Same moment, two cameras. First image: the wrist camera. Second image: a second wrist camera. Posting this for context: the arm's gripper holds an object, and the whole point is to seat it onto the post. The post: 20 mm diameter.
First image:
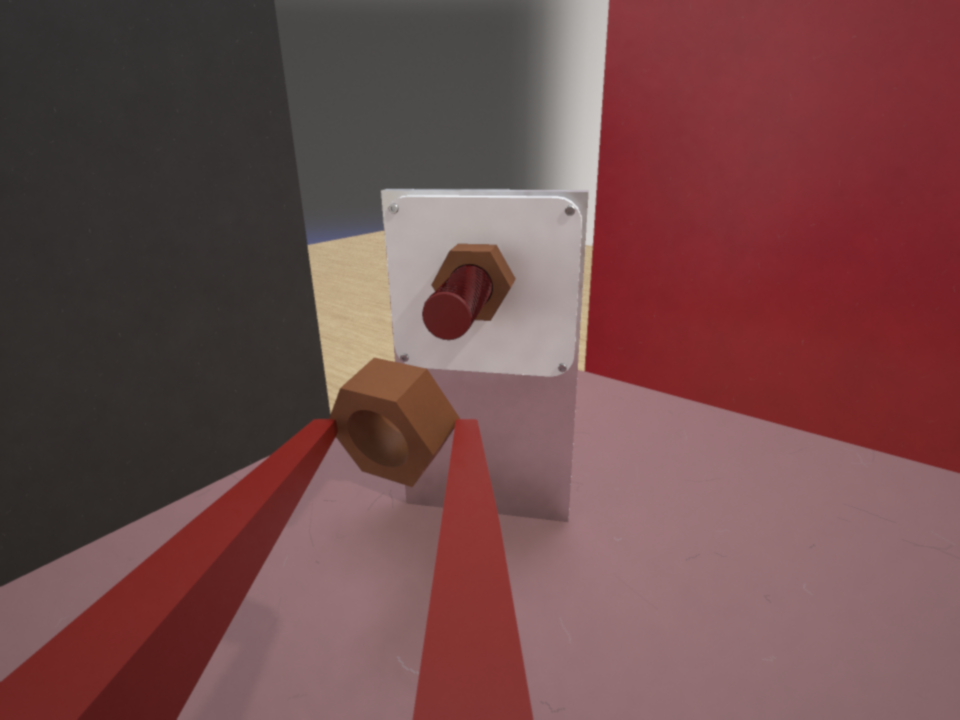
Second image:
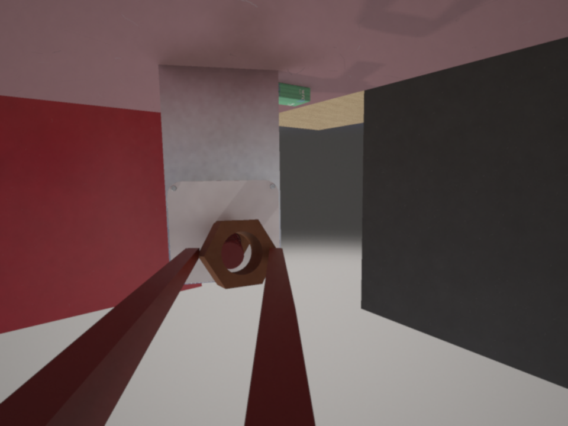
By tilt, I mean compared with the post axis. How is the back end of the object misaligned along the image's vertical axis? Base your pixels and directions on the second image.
Tilted up
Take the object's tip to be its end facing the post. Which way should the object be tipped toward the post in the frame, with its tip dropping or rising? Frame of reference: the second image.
rising
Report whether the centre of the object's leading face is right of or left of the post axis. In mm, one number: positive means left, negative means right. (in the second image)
0
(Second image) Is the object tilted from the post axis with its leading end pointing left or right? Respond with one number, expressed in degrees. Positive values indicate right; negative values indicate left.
-14
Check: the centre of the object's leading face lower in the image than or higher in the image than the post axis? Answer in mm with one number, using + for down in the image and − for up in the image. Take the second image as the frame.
-13
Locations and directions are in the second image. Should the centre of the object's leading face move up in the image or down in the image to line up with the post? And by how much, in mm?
13 mm down
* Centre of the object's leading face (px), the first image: [408, 405]
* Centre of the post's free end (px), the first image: [446, 317]
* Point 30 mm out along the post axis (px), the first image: [423, 345]
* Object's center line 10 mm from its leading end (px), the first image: [390, 424]
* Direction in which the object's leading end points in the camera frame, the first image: [0.43, -0.52, 0.74]
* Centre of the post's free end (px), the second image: [229, 255]
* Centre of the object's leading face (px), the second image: [232, 252]
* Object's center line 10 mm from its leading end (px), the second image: [238, 252]
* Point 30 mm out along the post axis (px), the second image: [231, 268]
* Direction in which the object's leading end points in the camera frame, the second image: [-0.43, 0.09, 0.90]
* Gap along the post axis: 47 mm
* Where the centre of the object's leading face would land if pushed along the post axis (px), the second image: [230, 236]
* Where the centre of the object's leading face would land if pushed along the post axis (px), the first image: [445, 349]
